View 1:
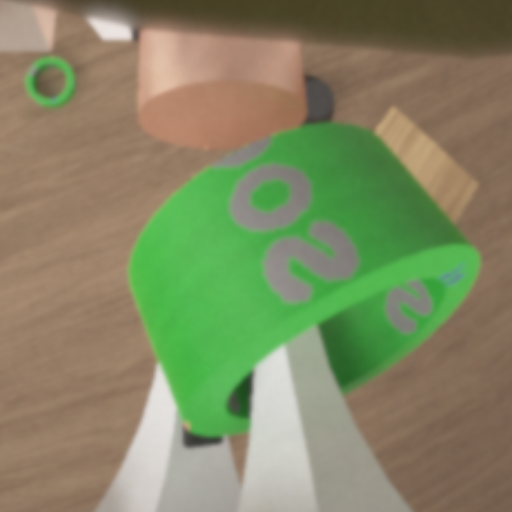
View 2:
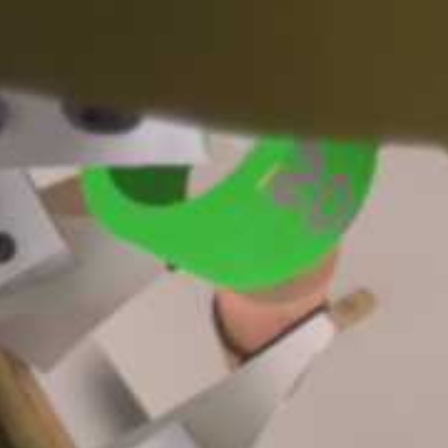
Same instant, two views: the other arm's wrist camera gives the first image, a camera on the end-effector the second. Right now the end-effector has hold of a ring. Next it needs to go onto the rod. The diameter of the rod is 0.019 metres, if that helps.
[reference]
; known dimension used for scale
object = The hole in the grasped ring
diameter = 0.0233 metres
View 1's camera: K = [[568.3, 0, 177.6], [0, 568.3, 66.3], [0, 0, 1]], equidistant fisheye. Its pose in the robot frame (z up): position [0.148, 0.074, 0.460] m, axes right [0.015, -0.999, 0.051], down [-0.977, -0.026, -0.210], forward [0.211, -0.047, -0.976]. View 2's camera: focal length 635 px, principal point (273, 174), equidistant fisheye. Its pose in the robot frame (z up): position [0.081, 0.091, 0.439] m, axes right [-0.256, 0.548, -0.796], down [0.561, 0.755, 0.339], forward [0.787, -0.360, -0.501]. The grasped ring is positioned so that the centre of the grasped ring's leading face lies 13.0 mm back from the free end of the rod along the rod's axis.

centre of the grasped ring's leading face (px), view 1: (269, 234)
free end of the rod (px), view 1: (222, 119)
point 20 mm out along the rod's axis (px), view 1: (227, 299)
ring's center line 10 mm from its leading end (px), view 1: (312, 308)
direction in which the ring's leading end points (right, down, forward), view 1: [-0.33, -0.56, 0.76]
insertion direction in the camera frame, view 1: [0.00, -0.88, 0.48]
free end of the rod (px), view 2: (273, 239)
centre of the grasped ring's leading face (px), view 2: (261, 167)
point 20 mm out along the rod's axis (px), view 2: (276, 176)
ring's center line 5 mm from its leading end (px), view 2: (240, 150)
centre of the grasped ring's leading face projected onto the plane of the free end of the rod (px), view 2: (261, 208)
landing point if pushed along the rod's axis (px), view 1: (262, 123)
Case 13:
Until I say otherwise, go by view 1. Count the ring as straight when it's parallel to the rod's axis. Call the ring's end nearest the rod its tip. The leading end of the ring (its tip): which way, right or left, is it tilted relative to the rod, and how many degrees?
Left, 22°
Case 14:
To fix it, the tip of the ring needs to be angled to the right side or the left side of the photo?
It needs to be angled to the right side.
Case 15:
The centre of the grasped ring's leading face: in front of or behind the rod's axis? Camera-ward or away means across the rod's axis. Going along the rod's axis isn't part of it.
behind
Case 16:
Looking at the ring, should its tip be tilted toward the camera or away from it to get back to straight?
toward
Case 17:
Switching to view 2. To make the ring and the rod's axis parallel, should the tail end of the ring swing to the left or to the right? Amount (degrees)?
31 deg right
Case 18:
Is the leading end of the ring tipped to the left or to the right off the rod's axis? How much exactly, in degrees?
31 deg right
